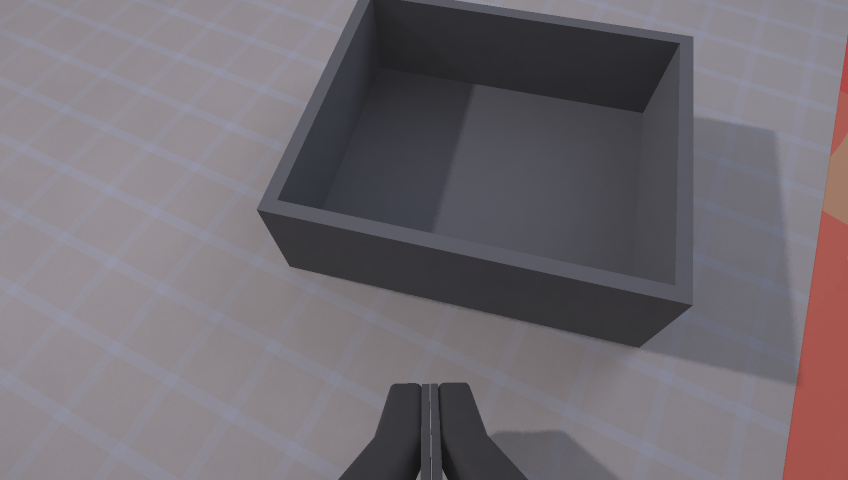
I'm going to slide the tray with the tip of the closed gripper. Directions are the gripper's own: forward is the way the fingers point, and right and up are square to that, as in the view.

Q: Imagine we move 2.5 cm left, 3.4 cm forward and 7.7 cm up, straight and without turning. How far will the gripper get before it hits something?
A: About 3.4 cm
